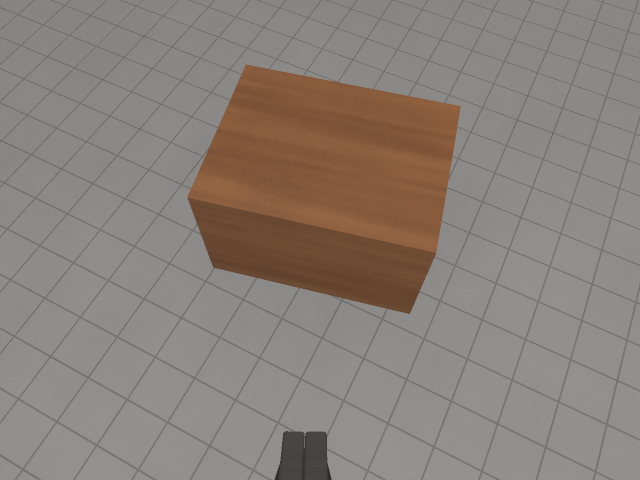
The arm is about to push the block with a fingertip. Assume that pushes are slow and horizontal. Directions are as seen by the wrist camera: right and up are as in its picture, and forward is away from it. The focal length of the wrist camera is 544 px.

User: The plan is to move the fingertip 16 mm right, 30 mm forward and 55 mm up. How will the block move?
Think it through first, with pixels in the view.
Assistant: The push goes from (304, 446) to (359, 238).
In the view, it goes mostly up.
The center of mass is at (329, 191). Projected to the push's height, it's at (328, 213).
The push's line passes right of the center of mass.
Pushing up, right of the center of mass, turns it counterclockwise.
Answer: It slides, and turns counterclockwise by about 20° (seen from above).

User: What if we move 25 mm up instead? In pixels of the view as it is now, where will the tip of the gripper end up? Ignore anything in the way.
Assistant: (304, 350)

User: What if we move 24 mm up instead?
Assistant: (304, 353)
